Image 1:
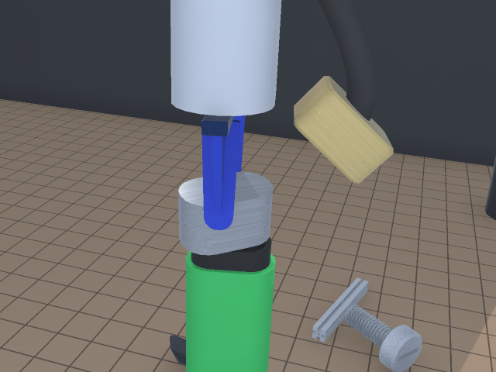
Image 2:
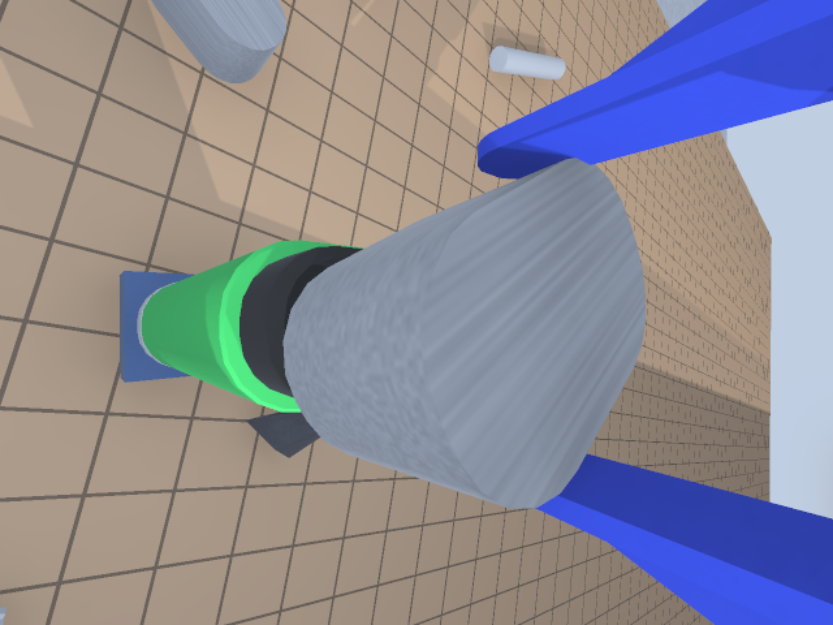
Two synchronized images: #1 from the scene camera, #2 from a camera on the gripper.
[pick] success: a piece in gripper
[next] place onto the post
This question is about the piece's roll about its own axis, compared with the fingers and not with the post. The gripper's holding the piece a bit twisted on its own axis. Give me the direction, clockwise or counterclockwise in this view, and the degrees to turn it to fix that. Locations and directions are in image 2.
Clockwise, 28.0°
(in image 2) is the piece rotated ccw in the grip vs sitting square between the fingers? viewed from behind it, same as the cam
yes
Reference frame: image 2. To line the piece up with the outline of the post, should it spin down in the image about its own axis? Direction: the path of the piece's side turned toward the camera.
No
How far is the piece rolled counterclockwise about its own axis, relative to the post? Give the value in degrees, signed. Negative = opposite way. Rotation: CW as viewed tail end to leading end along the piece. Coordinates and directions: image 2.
28.0
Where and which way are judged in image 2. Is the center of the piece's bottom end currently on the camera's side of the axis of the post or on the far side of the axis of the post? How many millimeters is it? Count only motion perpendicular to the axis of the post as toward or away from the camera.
3.3 mm to the far side
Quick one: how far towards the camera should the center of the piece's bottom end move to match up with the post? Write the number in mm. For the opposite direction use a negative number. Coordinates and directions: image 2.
3.3
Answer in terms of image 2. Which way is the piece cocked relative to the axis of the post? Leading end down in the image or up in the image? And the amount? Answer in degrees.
4.2° down
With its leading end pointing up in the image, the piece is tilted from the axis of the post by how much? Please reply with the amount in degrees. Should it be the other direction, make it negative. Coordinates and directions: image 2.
-4.2
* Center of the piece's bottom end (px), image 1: [225, 235]
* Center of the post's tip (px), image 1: [231, 239]
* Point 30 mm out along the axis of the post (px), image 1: [233, 186]
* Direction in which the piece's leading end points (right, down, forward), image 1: [-0.04, 0.89, 0.46]
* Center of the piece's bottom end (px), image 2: [415, 323]
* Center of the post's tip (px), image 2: [391, 324]
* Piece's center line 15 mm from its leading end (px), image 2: [486, 315]
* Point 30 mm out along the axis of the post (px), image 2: [561, 324]
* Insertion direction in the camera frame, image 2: [-0.66, 0.02, 0.75]
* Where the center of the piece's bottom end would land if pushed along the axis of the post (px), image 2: [406, 324]
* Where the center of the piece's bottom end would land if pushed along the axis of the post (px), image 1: [224, 239]
